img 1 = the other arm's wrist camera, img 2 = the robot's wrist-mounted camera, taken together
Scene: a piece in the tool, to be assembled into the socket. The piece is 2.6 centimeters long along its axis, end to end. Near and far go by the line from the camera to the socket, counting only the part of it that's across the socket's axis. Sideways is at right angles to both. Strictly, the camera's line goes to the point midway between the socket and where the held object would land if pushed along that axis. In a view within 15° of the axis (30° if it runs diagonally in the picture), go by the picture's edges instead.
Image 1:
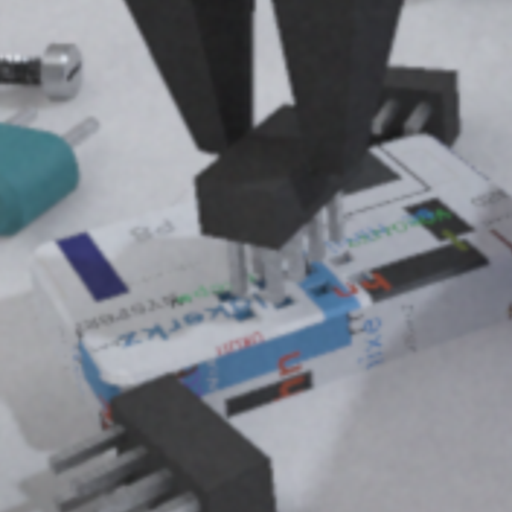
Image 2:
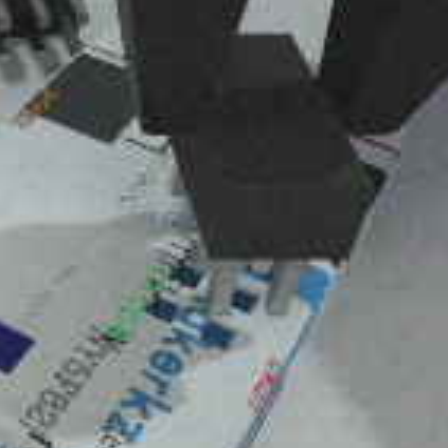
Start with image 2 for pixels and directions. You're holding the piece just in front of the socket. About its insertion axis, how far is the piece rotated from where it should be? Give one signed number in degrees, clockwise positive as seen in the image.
-36°

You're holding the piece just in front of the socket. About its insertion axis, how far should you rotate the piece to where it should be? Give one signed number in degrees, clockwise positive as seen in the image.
+36°

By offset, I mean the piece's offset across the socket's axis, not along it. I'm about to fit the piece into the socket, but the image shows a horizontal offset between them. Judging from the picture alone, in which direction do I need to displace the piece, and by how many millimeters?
Right, 1.1 mm.

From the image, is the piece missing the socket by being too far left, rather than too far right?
Yes
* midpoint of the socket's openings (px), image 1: [293, 284]
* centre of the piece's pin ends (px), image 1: [290, 265]
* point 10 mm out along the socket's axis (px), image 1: [288, 239]
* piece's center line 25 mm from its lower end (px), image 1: [278, 149]
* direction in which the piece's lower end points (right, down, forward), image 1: [0.07, 0.94, 0.33]
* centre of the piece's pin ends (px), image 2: [222, 246]
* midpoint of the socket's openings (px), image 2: [224, 269]
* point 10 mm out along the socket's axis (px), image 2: [238, 219]
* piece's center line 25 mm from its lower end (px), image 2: [261, 108]
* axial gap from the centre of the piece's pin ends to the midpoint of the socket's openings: 3.8 mm
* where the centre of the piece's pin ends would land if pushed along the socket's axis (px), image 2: [217, 265]
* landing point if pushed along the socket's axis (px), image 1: [291, 282]
